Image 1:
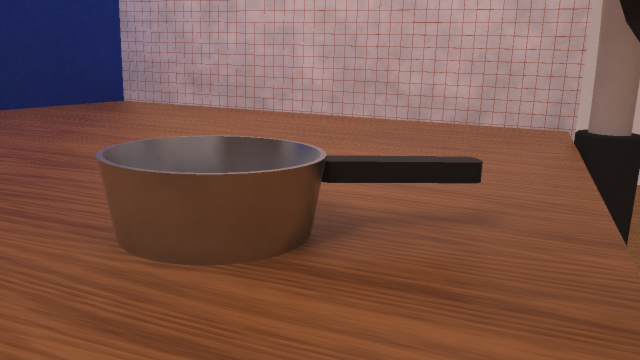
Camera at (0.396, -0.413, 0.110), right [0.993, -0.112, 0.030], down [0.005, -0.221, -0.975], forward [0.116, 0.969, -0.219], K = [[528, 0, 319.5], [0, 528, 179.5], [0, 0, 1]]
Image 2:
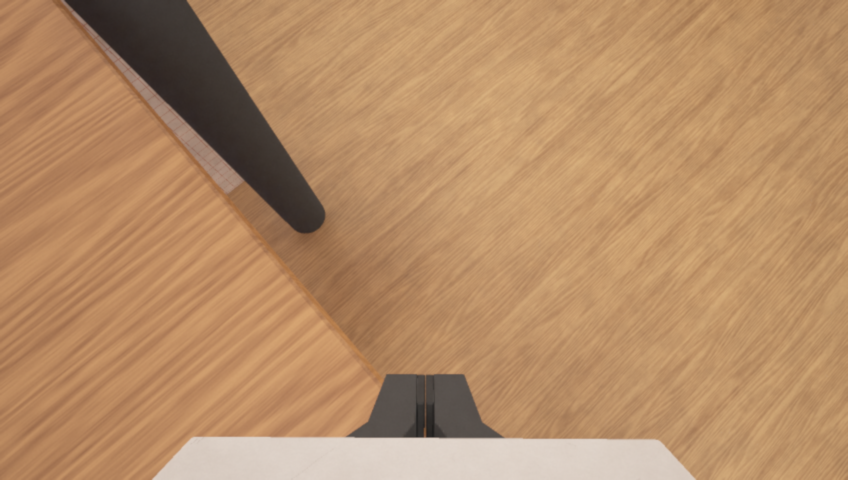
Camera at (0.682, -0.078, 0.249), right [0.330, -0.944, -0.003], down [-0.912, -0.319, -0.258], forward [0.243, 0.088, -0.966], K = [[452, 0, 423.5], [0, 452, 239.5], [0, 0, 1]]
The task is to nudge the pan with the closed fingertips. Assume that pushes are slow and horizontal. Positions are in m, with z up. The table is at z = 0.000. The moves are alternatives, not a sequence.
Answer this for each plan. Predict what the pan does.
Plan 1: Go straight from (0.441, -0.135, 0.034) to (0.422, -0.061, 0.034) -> It slides, and turns counterclockwise by about 35° (seen from above).
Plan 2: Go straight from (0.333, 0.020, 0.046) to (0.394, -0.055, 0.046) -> It slides, and turns clockwise by about 15° (seen from above).
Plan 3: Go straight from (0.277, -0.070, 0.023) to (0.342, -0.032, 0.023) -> It slides, and turns clockwise by about 25° (seen from above).
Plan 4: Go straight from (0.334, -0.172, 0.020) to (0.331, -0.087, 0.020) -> It slides, and turns clockwise by about 30° (seen from above).
